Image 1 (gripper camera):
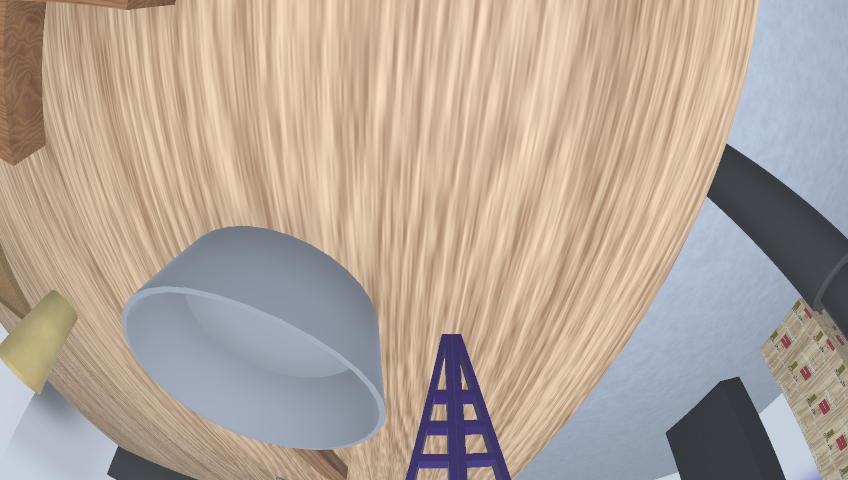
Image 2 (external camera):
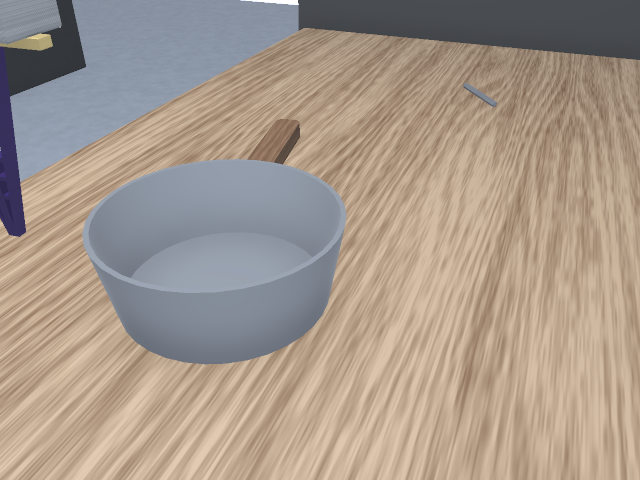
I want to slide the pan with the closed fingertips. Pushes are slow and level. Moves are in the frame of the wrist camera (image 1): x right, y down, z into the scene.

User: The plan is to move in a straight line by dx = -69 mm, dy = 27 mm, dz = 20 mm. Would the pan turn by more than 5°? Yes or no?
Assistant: No

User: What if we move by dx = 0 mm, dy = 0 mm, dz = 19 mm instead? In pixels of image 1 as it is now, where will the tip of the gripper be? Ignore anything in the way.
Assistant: (448, 327)

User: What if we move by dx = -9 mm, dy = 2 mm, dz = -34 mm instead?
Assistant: (431, 373)
